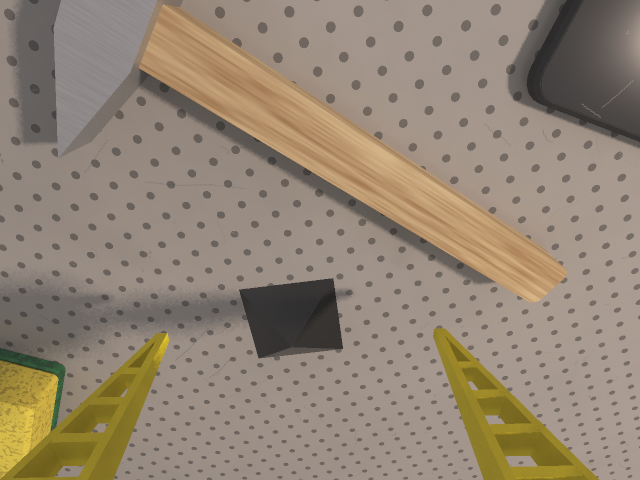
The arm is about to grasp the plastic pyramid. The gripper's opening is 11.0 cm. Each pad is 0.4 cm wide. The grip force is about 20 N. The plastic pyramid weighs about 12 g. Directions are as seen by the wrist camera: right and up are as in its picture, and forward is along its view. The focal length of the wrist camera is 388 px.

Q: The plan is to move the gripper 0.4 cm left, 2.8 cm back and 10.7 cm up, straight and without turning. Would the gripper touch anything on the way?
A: Yes.

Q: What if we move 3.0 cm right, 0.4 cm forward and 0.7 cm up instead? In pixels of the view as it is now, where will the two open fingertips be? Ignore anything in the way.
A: [242, 318] and [499, 313]
